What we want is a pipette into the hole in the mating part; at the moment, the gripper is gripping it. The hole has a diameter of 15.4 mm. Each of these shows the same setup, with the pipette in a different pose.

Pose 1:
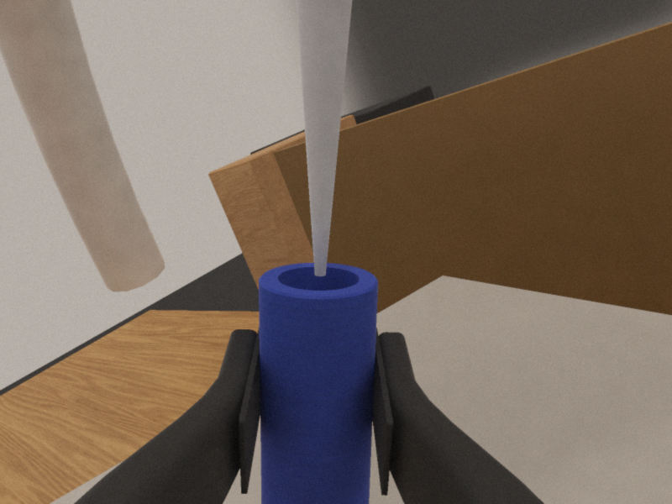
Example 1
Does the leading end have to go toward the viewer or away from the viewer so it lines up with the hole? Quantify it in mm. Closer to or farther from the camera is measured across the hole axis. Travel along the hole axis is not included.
toward, 1.6 mm
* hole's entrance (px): (318, 277)
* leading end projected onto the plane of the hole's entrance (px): (320, 275)
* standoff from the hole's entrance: 0.2 mm

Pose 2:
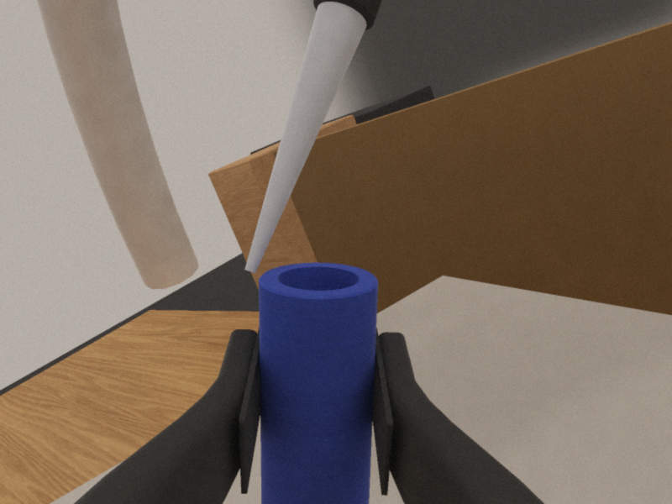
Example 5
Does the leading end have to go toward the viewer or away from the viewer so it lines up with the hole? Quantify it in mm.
toward, 2.4 mm
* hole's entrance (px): (318, 277)
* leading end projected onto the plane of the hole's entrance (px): (250, 274)
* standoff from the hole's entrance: 0.6 mm

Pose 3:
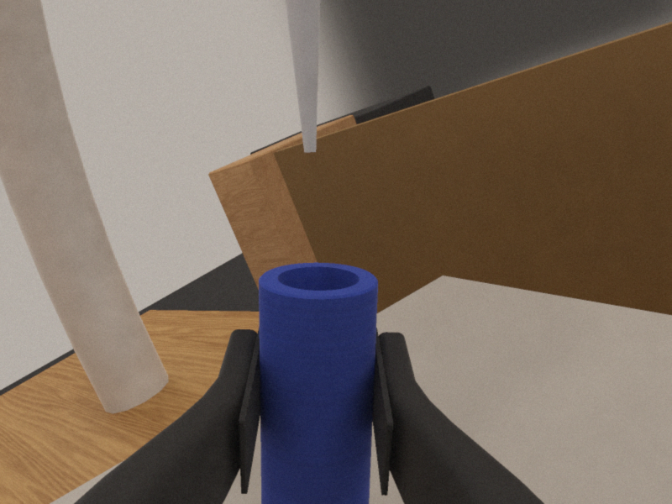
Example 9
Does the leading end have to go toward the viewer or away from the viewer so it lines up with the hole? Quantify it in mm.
away, 0.3 mm
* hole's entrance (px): (318, 277)
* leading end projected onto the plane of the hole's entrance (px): (308, 278)
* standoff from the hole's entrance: 23.4 mm

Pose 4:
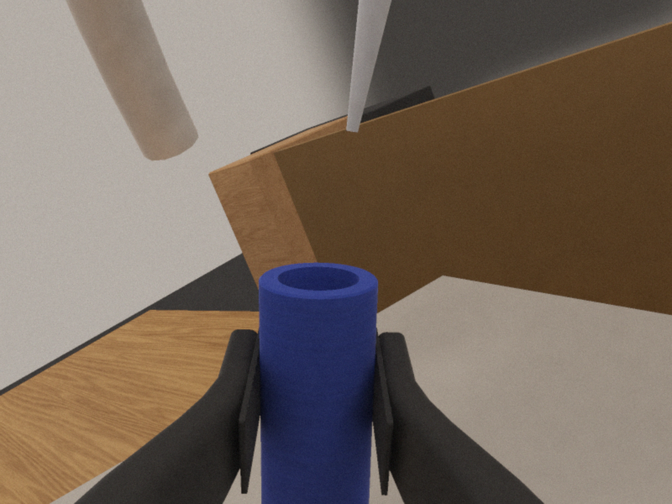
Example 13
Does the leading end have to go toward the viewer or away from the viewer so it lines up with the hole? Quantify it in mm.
toward, 1.1 mm
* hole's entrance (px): (318, 277)
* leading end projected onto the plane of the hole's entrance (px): (348, 276)
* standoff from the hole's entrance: 27.1 mm

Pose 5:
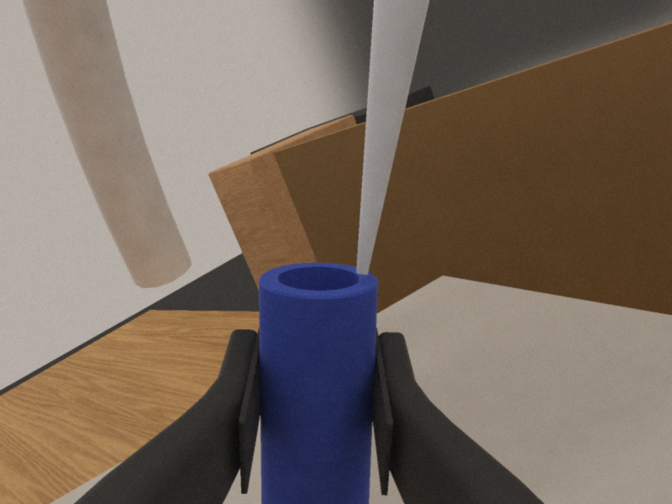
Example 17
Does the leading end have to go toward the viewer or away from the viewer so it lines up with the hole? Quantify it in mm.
away, 3.1 mm
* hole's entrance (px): (318, 277)
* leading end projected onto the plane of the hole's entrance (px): (361, 283)
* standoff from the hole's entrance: 2.0 mm

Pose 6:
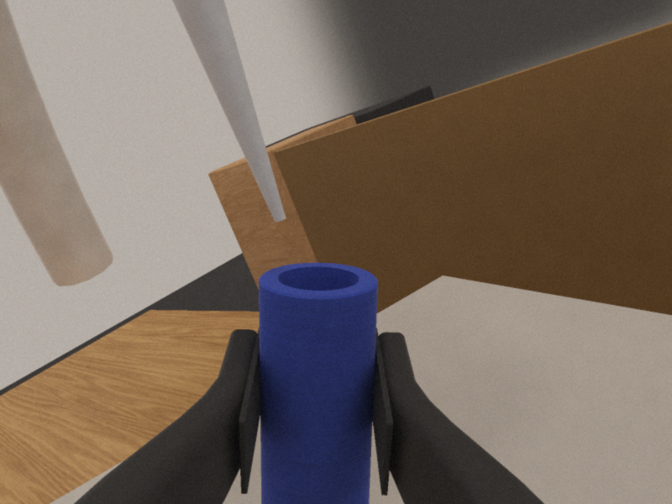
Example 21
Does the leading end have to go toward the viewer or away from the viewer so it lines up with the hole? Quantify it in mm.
away, 1.3 mm
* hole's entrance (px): (318, 277)
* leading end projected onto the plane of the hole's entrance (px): (280, 279)
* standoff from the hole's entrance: 11.3 mm

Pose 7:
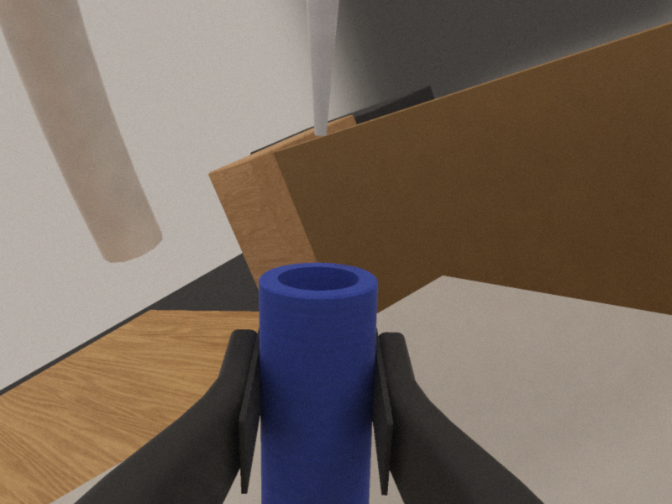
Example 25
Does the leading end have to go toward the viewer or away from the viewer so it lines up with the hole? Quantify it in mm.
0.0 mm
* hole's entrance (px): (318, 277)
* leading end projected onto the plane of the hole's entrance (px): (318, 277)
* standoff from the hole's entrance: 26.4 mm

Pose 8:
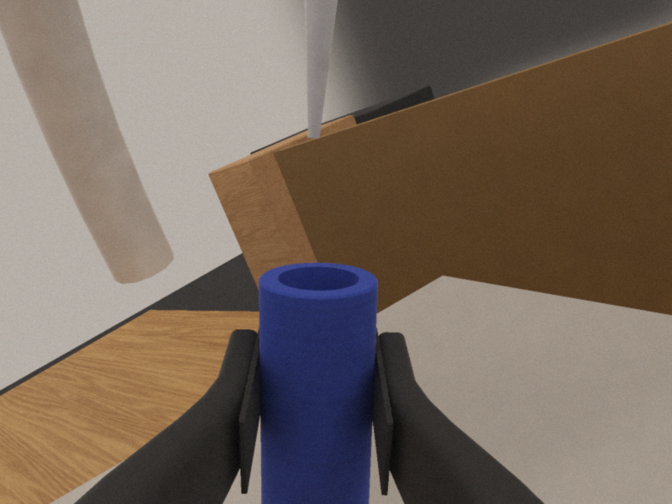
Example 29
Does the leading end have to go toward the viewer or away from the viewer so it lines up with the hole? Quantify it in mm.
toward, 1.0 mm
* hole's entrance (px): (318, 277)
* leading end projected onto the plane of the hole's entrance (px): (312, 276)
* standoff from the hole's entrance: 25.9 mm
